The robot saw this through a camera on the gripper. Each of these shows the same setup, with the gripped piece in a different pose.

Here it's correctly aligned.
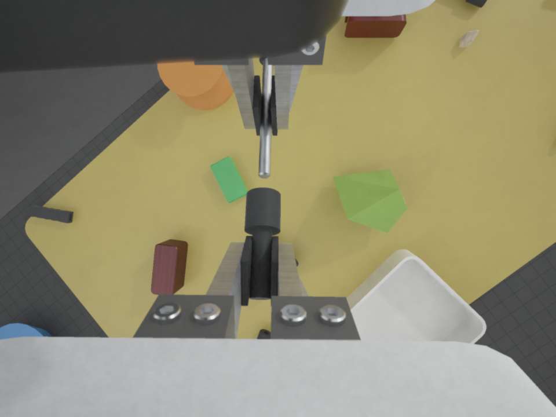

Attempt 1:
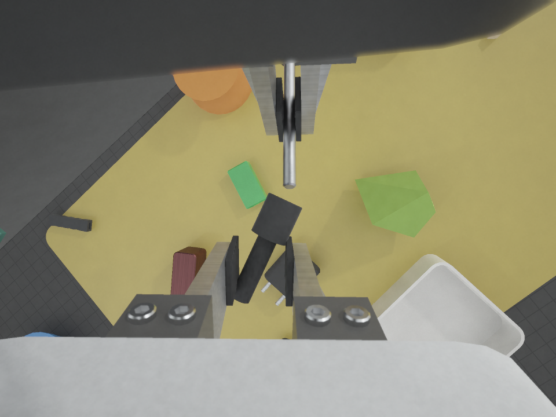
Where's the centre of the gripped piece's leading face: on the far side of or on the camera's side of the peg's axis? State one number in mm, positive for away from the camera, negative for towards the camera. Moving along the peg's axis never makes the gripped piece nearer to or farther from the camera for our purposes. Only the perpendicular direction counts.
-0.1
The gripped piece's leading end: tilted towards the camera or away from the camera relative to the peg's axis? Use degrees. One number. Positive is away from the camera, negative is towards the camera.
-23
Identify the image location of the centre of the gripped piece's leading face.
(285, 200)
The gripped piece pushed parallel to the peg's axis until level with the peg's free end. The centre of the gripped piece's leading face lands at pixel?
(285, 186)
